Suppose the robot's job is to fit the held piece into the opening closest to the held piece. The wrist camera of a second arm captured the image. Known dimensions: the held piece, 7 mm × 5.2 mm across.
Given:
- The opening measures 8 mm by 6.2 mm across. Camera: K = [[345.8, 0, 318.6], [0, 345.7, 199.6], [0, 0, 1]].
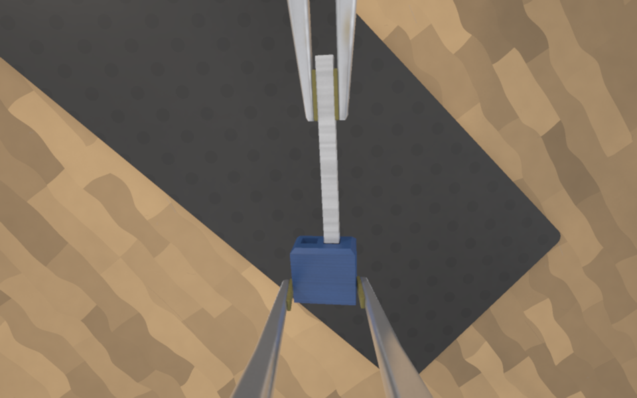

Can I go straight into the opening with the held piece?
Yes. It's lined up and straight, so slide it straight in.
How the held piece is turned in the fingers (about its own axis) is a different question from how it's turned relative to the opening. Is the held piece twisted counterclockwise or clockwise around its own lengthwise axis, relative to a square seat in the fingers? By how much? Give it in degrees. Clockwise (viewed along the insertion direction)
Hard to tell from this view: somewhere between 12 deg clockwise and 21 deg counterclockwise. I'd look again from closer, or from another side.
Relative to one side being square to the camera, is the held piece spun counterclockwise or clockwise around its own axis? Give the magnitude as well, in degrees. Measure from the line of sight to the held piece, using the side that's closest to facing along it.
Unclear from this view: probably between 28 deg clockwise and 5 deg counterclockwise. A closer look or another angle would help.
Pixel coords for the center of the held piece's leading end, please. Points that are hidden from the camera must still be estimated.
x=332, y=240
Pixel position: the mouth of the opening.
x=332, y=241
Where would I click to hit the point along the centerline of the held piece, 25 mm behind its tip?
x=330, y=191
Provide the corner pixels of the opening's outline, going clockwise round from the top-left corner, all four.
x=324, y=238, x=340, y=238, x=339, y=244, x=323, y=243
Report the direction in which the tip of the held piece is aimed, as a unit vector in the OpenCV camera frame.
[0.05, 0.94, 0.33]
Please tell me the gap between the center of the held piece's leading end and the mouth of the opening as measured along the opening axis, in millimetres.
0
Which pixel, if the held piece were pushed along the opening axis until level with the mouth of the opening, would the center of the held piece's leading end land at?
x=332, y=241
